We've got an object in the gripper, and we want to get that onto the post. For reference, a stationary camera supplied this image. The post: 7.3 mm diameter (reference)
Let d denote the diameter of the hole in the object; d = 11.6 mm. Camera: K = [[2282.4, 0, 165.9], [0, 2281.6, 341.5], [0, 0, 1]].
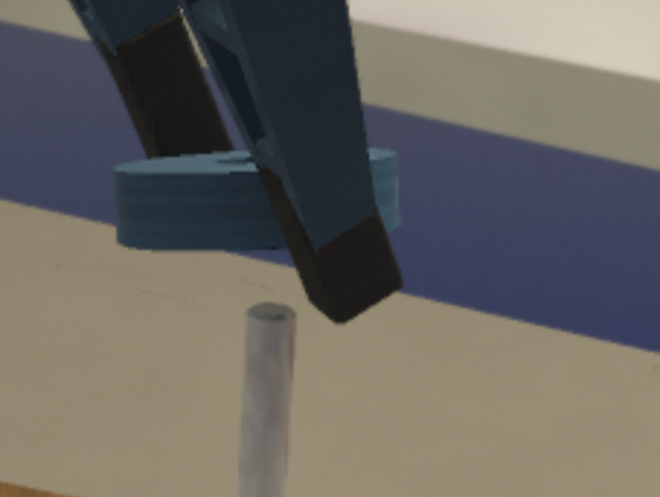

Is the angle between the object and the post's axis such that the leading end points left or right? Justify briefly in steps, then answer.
Leading end at (257, 234)
10 mm back along its center line: (254, 164)
If it were straight, that would be at (261, 165)
The difference has a component of 7.4 px left
At about 7.14 px/mm, that's 7.4 / 7.14 = 1.0 mm
Its rear end leans asin(1.0 / 10) = 6° that way, so its leading end points right
=> Right
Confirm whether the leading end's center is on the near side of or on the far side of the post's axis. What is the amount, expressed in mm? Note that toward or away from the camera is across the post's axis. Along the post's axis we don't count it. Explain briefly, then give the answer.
Leading end at (257, 234), post at (271, 308)
Gap along the axis ≈ 11.3 mm
Pushed straight on, it lands at (253, 310)
Its miss has a component of 3.2 px to the near side
Scale that way ≈ 2.08 px/mm
Offset = 3.2 / 2.08 = 1.5 mm
=> Near side, 1.5 mm
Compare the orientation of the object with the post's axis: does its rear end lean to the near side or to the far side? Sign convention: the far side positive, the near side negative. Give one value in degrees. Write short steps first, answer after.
If it were straight, the object would be seen about 75° from end-on
It's seen about 84° from end-on
Its rear end leans 84 - 75 = 9° to the far side, so its leading end points to the near side
=> 9
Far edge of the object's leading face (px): (261, 220)
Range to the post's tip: 32.8 cm
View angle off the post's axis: 73°
